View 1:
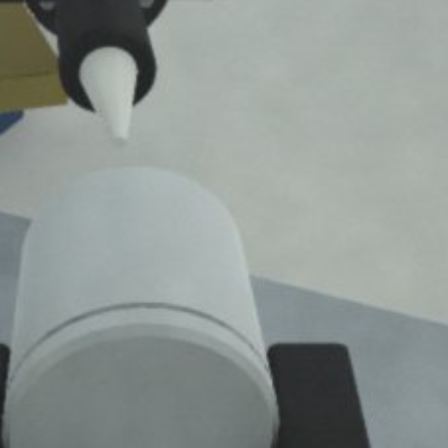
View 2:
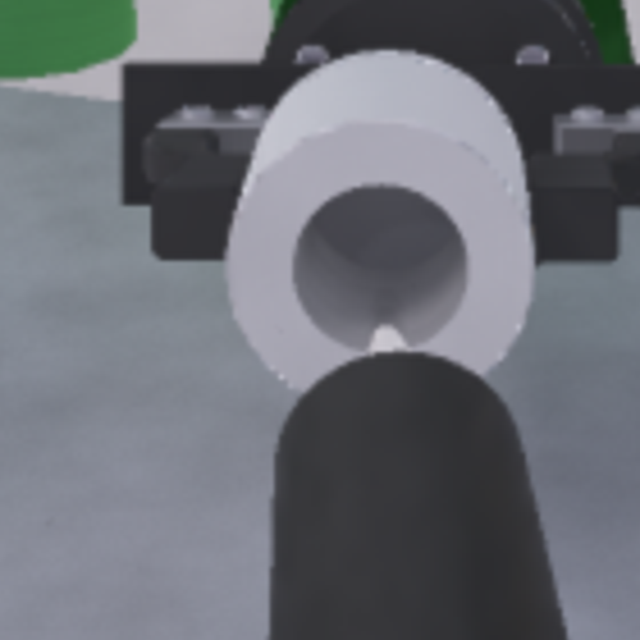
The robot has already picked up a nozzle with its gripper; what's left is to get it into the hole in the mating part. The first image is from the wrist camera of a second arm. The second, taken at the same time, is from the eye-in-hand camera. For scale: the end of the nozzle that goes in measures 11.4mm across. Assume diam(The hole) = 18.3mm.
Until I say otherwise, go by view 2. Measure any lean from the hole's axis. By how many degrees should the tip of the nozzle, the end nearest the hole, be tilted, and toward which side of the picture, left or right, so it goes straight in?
4° to the right
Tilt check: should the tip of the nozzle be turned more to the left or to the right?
right
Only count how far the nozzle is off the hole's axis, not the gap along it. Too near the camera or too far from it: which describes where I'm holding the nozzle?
Too near the camera.
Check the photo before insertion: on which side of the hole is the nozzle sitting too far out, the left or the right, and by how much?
The right, 1.1 mm
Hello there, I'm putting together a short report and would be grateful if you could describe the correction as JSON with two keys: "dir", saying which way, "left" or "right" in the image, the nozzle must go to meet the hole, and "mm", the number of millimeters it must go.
{"dir": "left", "mm": 1.1}
